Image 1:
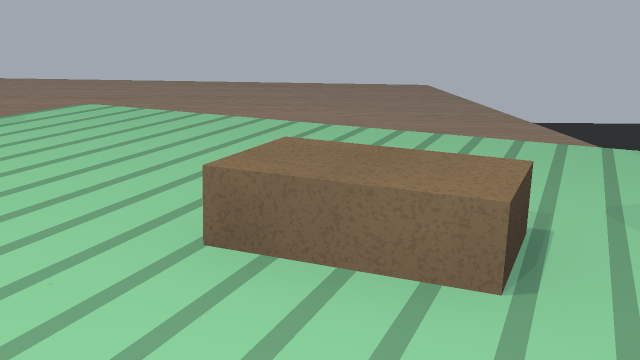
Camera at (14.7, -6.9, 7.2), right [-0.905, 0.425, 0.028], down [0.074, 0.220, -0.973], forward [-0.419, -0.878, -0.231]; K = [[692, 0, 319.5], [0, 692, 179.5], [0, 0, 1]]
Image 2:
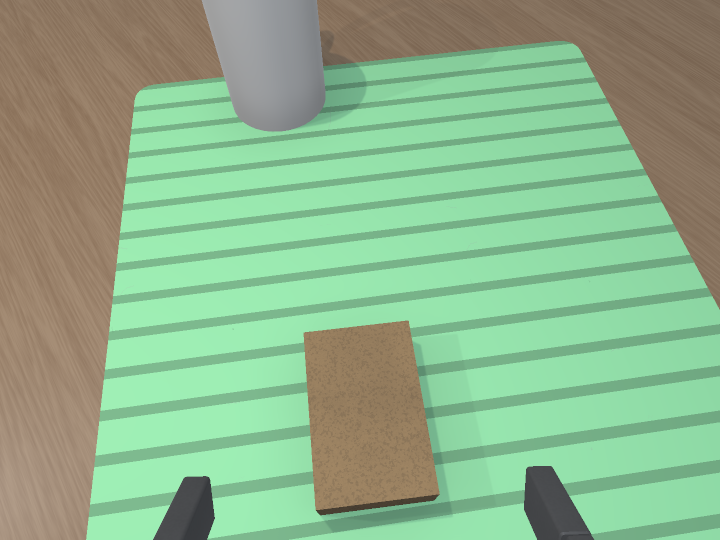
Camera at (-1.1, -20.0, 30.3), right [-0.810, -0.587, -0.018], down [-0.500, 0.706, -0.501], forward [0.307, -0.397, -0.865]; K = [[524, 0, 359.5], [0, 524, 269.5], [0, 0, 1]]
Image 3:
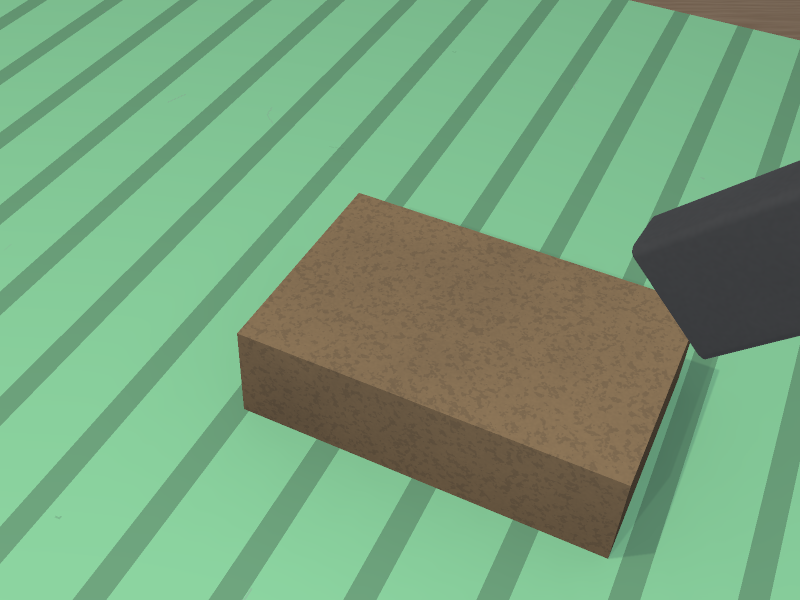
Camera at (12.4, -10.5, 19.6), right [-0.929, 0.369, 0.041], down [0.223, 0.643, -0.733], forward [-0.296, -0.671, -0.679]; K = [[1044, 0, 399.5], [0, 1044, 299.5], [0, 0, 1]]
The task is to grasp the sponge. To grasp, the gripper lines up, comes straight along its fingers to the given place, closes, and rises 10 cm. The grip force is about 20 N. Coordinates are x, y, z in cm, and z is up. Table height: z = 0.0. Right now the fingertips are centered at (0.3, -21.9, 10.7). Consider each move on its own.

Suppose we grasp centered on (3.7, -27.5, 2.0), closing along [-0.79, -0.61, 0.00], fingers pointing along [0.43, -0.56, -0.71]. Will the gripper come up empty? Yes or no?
No

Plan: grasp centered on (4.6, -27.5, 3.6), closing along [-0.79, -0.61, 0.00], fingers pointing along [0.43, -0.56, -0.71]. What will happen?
The fingers miss it, and close on air.

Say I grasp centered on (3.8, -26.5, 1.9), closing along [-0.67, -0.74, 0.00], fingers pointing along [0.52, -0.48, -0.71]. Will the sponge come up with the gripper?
Yes.
